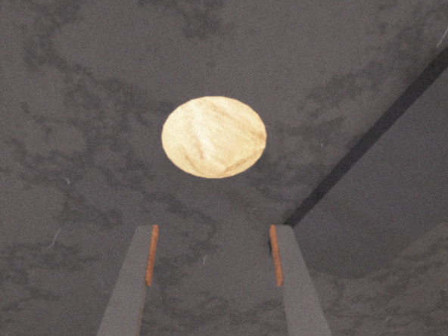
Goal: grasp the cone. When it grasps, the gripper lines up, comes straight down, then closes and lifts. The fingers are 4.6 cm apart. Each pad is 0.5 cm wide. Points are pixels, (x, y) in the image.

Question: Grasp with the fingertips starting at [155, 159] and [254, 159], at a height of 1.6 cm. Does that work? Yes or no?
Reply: No
